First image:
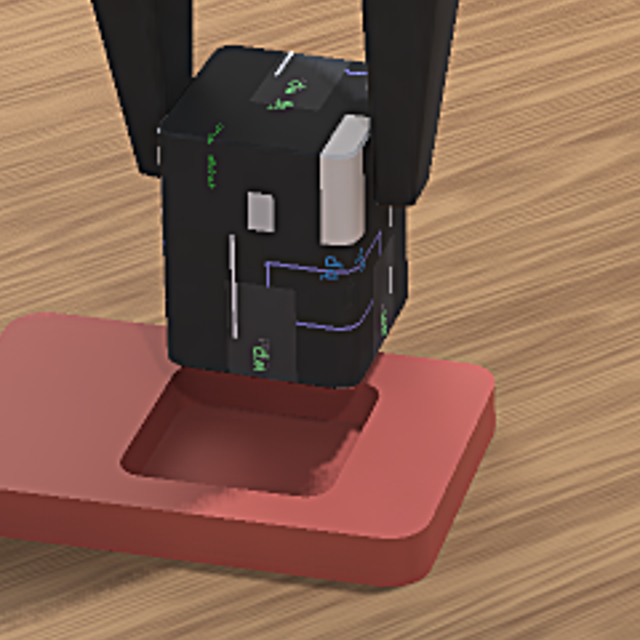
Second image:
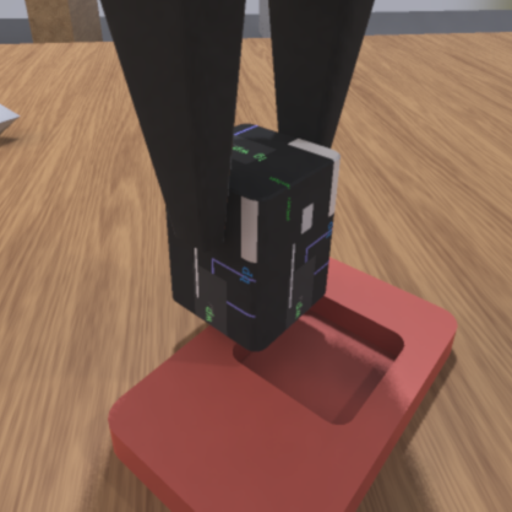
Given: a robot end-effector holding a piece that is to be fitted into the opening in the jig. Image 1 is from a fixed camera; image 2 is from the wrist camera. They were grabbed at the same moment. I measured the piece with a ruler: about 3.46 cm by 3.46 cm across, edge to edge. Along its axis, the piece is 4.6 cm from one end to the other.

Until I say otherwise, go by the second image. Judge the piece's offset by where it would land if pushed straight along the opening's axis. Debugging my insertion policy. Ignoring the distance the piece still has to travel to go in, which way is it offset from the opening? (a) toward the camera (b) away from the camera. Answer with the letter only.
b
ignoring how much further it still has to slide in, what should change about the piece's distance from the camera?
make it closer
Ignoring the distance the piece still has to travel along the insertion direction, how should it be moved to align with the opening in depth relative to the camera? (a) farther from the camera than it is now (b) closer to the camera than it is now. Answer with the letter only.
b
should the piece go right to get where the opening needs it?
yes
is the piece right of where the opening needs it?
no
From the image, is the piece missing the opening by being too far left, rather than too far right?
Yes
